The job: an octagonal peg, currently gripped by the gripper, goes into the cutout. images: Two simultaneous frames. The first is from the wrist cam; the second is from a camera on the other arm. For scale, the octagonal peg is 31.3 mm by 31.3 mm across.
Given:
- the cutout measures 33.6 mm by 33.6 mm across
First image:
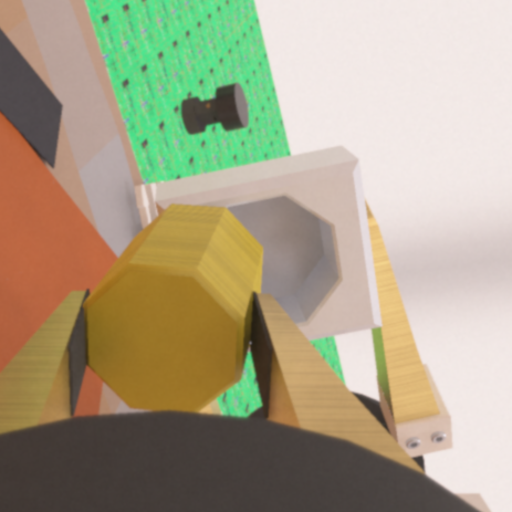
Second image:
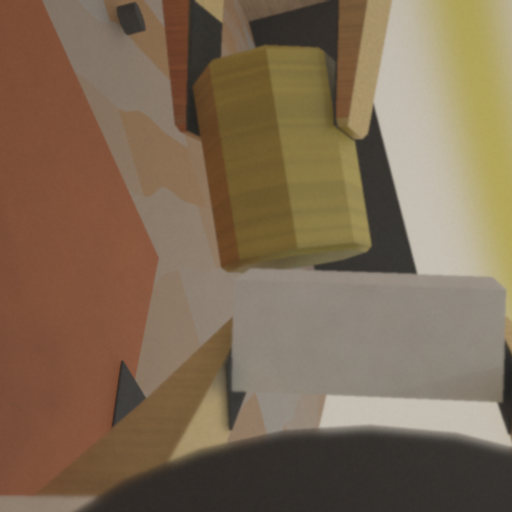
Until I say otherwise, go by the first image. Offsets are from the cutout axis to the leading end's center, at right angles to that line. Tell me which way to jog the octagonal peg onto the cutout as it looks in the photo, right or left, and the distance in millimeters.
Right, 17 millimeters
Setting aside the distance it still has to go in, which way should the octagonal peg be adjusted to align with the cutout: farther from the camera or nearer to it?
Farther
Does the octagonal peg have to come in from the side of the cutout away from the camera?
No
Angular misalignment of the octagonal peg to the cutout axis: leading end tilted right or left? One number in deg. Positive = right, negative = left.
11
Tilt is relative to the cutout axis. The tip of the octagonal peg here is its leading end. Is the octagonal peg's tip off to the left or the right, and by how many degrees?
The right, 11°
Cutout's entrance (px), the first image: (268, 266)
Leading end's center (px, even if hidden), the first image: (197, 266)
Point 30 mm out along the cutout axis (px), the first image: (284, 311)
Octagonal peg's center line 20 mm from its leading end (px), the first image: (183, 297)
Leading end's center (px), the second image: (297, 262)
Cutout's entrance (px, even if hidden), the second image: (371, 277)
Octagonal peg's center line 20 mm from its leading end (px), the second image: (284, 174)
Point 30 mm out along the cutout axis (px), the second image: (376, 139)
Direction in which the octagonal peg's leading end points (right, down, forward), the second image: [0.16, 0.99, -0.02]
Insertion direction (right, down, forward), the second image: [-0.04, 1.00, -0.01]
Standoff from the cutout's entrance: 3 mm
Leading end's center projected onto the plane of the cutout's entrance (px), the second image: (297, 276)
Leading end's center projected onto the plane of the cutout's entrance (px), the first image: (197, 262)
